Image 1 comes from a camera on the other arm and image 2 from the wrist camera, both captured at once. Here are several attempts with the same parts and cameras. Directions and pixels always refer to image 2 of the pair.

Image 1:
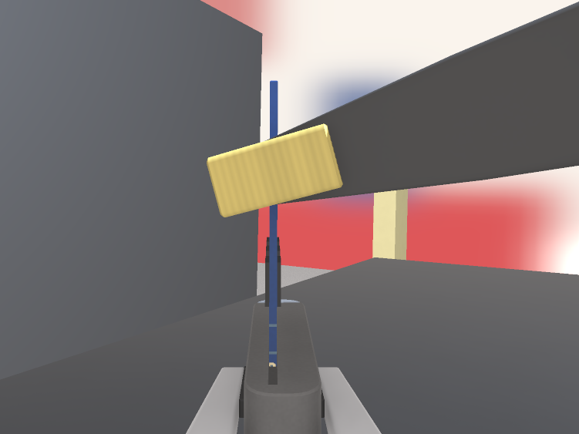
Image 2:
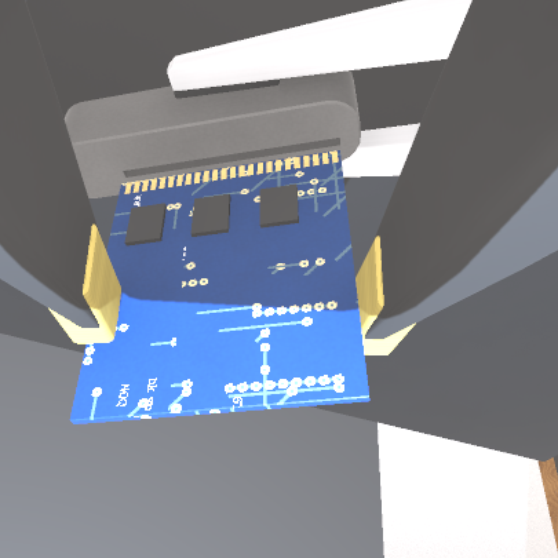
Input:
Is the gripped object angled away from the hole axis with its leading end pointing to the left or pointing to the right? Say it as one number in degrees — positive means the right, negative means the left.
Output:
0
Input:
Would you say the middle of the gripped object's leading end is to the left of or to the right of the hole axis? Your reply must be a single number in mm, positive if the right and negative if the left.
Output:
0
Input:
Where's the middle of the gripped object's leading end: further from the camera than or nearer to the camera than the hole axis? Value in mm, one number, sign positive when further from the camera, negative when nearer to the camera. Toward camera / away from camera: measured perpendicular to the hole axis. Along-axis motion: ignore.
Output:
0
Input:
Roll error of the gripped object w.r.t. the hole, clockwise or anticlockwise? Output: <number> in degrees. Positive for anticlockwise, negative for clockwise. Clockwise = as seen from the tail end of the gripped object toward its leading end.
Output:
0
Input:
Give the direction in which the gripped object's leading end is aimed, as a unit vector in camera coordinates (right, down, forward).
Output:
[0.02, -0.79, 0.61]
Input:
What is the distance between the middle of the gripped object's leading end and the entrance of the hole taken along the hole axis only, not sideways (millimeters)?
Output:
4

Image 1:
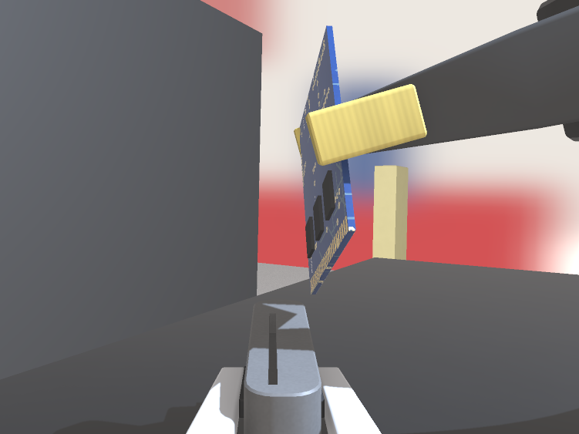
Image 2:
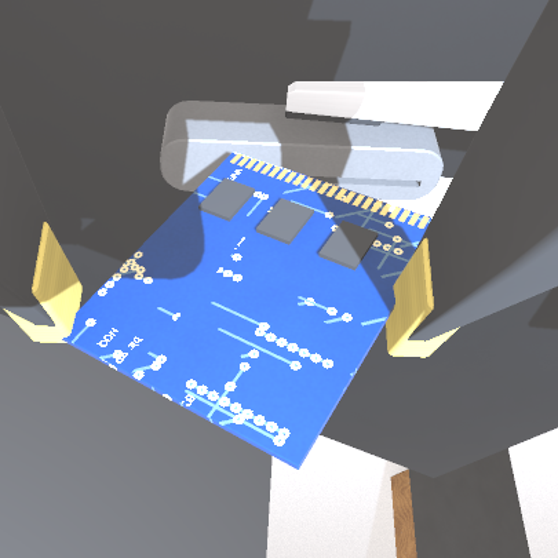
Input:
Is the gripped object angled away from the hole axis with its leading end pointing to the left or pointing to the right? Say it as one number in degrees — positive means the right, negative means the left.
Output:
30
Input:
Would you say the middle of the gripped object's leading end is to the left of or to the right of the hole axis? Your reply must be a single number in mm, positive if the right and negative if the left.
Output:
2
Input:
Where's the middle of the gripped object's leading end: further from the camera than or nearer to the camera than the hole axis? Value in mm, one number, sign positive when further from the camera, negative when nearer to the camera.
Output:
-15
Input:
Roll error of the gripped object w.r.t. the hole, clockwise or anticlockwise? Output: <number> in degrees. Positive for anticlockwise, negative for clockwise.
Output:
6
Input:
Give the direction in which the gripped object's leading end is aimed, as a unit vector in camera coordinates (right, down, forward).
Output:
[0.53, -0.68, 0.50]
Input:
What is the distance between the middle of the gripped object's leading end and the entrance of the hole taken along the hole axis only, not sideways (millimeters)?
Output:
19
